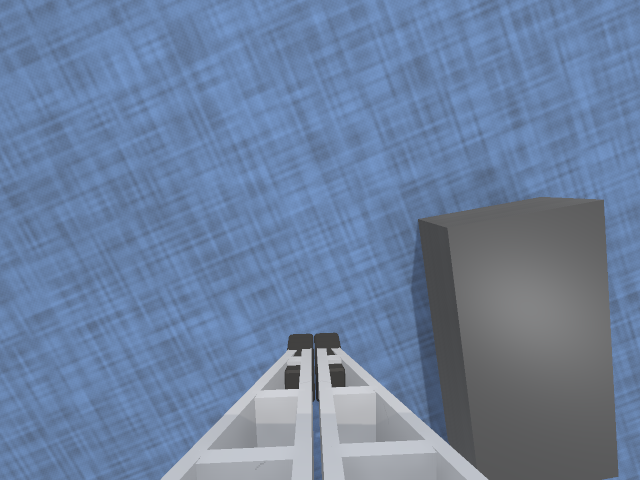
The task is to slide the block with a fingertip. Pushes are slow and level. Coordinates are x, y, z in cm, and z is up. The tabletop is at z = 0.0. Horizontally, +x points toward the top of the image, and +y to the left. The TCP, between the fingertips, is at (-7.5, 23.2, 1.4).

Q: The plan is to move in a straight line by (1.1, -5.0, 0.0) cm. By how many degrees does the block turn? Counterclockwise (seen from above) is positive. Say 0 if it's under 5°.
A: -20
